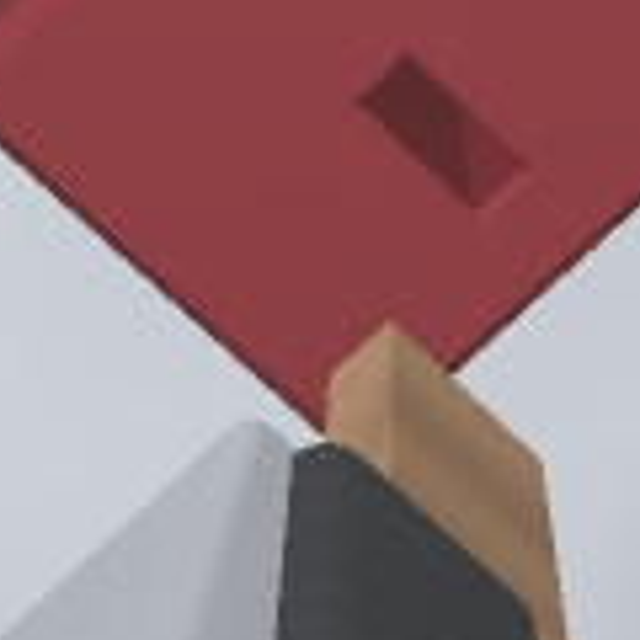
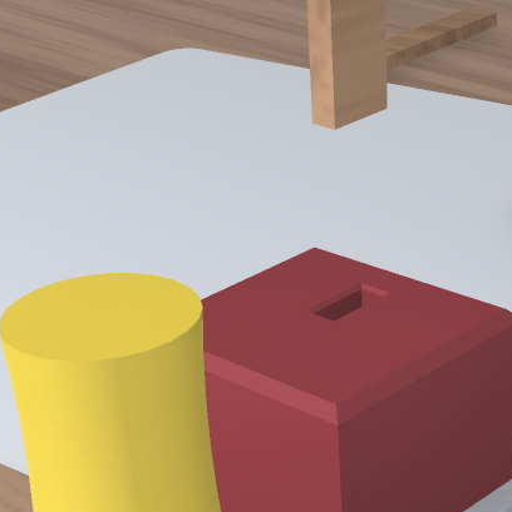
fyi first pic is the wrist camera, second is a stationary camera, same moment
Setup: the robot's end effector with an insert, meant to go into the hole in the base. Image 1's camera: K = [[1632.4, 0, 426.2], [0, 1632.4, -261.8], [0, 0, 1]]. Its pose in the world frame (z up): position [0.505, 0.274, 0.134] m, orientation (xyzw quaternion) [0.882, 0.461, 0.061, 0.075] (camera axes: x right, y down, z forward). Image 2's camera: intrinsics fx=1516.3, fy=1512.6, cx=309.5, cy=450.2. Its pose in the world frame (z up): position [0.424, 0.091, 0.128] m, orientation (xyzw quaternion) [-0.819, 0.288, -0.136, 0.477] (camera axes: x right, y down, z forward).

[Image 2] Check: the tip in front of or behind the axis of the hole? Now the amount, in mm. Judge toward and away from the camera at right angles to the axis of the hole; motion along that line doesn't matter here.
In front, 1.6 mm
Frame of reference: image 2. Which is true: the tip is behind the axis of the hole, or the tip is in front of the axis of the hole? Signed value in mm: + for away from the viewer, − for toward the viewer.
-1.6
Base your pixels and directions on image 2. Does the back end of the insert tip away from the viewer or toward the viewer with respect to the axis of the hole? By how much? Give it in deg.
Toward, 1°
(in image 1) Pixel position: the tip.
(436, 418)
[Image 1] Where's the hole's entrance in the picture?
(442, 140)
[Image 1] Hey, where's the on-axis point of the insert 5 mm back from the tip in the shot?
(439, 483)
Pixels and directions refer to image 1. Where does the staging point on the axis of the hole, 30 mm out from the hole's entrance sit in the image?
(472, 410)
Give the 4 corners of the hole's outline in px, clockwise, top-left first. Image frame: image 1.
(359, 107), (408, 62), (523, 173), (475, 217)
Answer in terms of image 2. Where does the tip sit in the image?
(350, 115)
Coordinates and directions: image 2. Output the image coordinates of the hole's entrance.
(347, 301)
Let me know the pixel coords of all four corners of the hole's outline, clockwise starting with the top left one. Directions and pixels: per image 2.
(311, 310), (361, 285), (383, 292), (333, 318)
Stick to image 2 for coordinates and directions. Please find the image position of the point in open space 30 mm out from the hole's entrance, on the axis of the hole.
(339, 102)
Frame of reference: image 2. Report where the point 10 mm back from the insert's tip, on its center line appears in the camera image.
(348, 43)
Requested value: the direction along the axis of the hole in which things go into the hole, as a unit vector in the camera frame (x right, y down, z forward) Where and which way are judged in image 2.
[0.05, 0.86, 0.51]
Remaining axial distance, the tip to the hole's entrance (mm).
28.5 mm
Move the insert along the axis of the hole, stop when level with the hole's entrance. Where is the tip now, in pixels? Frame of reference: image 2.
(357, 305)
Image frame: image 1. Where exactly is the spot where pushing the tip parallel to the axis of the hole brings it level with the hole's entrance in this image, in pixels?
(417, 160)
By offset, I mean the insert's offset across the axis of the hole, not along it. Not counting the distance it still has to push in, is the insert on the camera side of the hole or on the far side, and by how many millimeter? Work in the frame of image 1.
On the far side, 1.2 mm.
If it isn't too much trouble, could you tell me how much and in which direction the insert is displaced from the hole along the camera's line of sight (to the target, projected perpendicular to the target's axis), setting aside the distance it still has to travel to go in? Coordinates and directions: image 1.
1.2 mm away from the camera
